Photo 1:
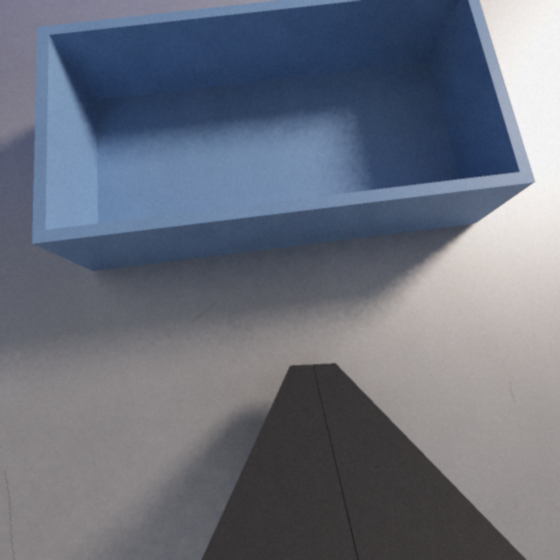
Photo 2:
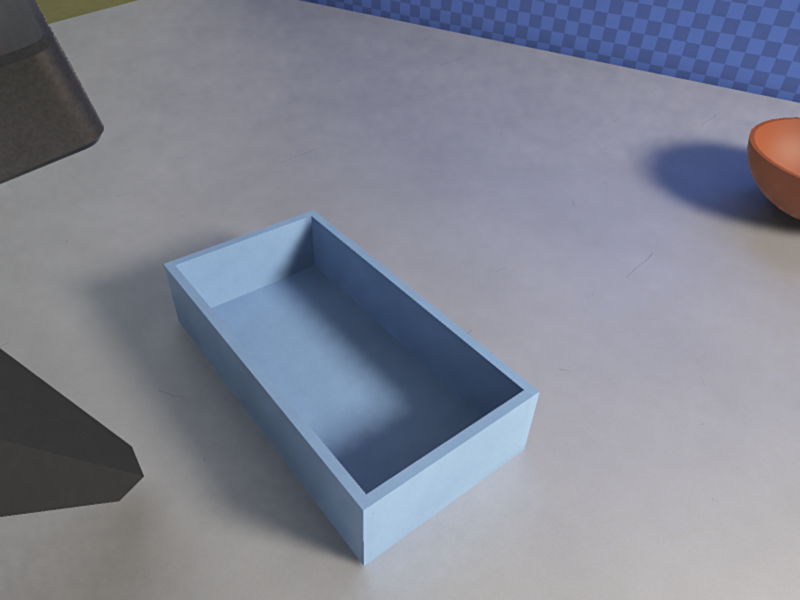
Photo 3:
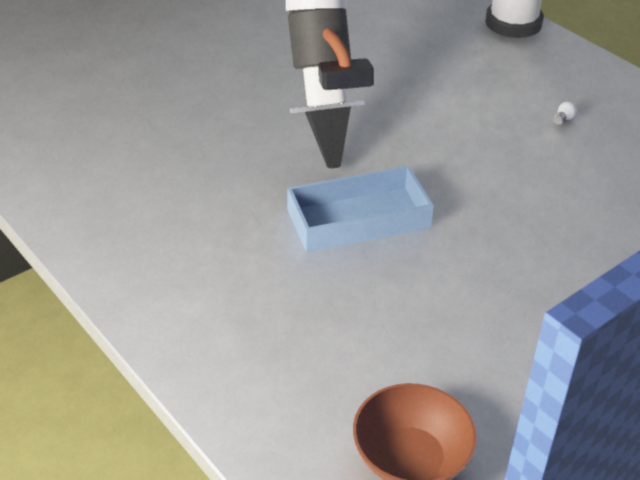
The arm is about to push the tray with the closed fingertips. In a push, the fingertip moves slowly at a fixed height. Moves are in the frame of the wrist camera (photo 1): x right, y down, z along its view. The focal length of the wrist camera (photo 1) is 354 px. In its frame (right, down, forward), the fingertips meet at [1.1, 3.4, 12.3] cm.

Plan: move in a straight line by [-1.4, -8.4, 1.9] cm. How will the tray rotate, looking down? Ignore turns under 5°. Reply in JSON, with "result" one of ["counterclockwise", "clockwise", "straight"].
{"result": "straight"}

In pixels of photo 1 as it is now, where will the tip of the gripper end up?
[272, 153]

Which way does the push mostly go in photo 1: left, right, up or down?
up

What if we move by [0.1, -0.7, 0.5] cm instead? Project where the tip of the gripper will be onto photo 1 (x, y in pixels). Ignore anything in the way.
[313, 353]

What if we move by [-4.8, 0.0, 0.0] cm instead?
[173, 377]

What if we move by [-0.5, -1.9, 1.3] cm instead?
[296, 319]
